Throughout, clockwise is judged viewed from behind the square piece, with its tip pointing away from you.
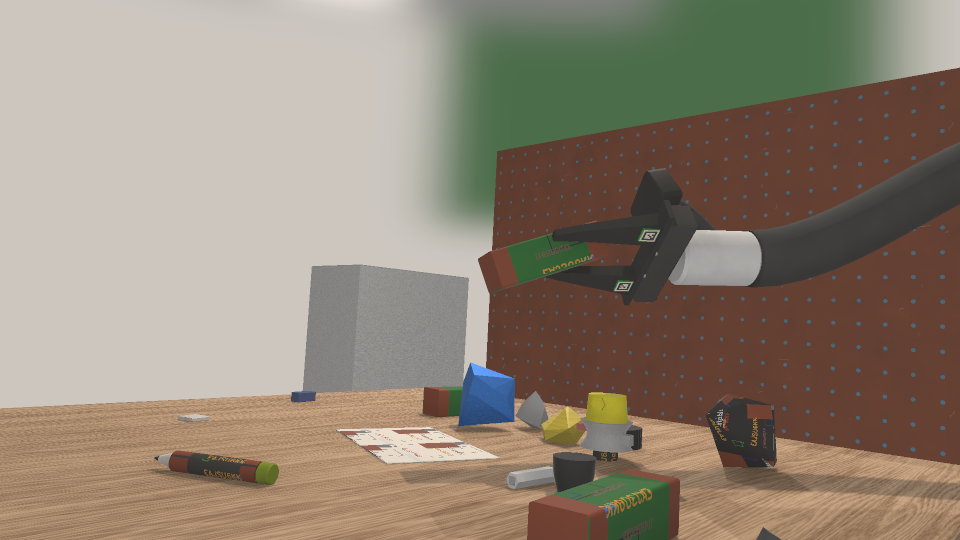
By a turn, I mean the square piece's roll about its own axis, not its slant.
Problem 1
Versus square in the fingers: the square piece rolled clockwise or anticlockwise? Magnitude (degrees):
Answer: Anticlockwise, 29°
